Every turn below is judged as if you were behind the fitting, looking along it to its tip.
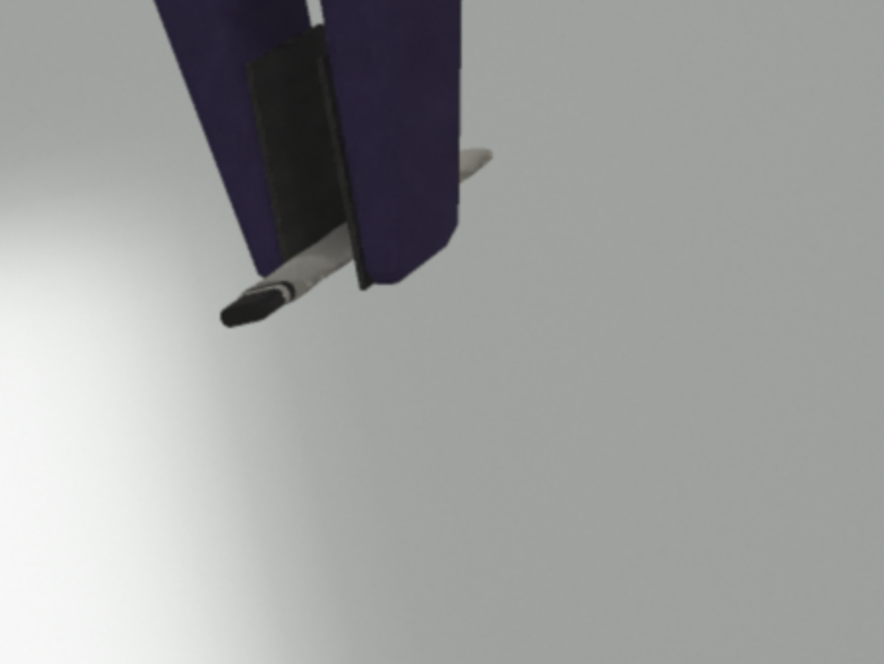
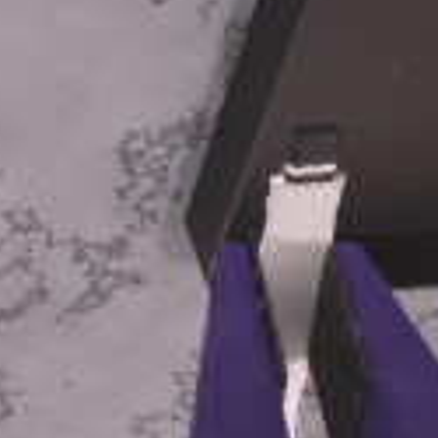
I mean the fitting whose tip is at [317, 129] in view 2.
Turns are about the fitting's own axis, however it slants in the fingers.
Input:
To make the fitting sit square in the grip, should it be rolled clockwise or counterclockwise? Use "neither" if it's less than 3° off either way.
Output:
counterclockwise

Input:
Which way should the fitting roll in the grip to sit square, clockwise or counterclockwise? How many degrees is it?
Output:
11° counterclockwise
